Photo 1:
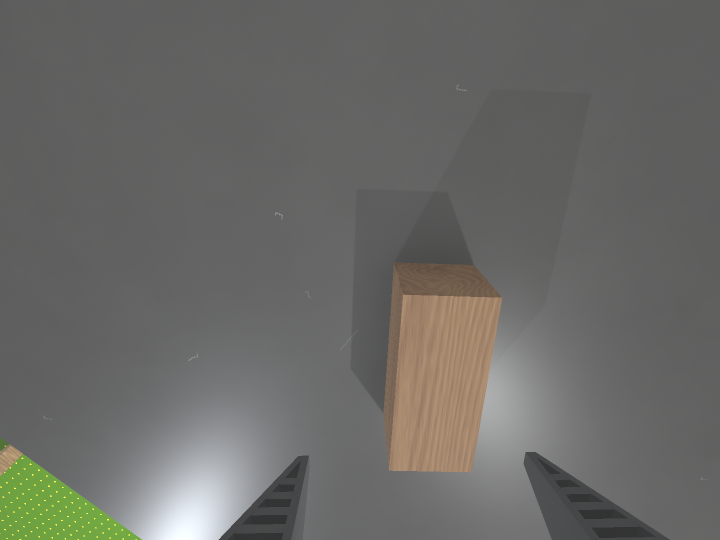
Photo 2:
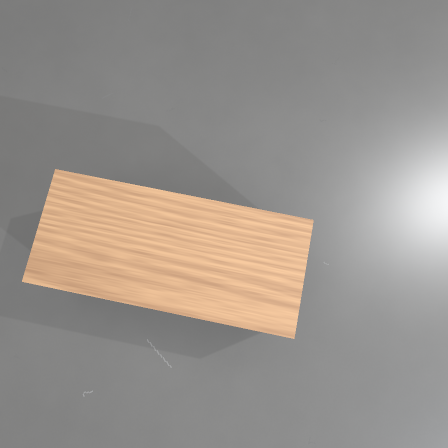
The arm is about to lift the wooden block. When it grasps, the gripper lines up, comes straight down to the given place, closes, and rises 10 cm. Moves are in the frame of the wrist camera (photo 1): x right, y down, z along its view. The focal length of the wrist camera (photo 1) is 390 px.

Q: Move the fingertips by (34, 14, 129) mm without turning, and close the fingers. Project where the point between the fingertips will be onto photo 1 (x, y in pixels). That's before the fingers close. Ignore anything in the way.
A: (440, 383)

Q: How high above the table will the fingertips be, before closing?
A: 47 mm

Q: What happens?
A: It's held firmly, and lifts cleanly.

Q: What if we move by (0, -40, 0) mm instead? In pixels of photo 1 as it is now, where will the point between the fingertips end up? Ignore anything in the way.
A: (417, 329)

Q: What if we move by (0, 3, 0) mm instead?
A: (417, 471)
